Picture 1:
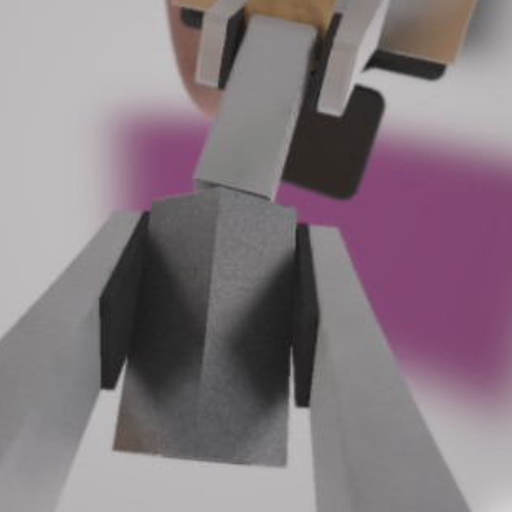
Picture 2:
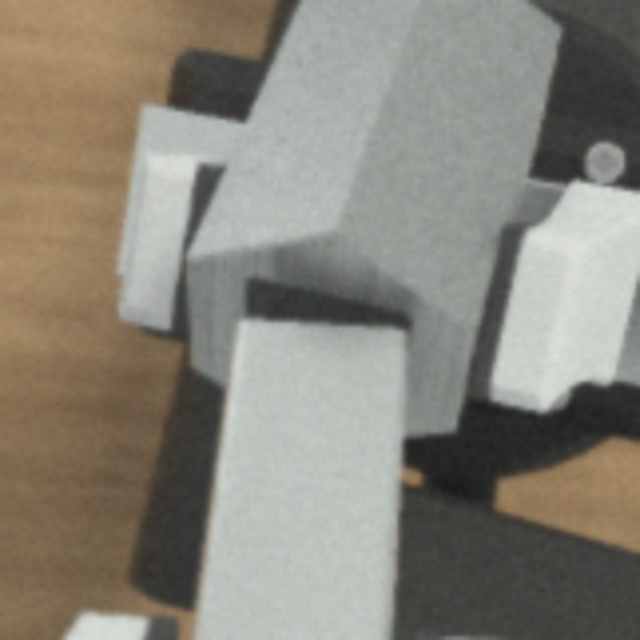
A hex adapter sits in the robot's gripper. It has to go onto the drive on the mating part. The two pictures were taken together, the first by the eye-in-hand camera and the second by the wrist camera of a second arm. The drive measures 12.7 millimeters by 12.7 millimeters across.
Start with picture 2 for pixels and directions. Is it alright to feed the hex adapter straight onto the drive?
No. Swing the hex adapter's rear end 11 degrees to the left, pivoting on its leading end. Roll it 2 degrees clockwise, as seen from its rear end. Then slide it straight on.
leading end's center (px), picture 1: [226, 219]
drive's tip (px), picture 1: [231, 203]
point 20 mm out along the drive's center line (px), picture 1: [194, 320]
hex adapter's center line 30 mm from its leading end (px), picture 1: [207, 417]
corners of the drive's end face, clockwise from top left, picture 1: [192, 176], [270, 197], [266, 227], [196, 209]
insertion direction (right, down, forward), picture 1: [0.28, -0.85, 0.45]
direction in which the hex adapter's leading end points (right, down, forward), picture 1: [0.09, -0.89, 0.46]
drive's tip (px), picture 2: [321, 379]
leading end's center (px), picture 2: [324, 350]
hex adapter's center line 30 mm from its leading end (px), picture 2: [414, 100]
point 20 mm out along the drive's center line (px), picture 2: [339, 196]
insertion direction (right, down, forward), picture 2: [-0.08, 0.83, -0.55]
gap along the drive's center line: 2.9 mm
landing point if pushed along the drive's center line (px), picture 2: [321, 379]
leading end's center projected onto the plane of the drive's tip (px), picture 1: [231, 203]
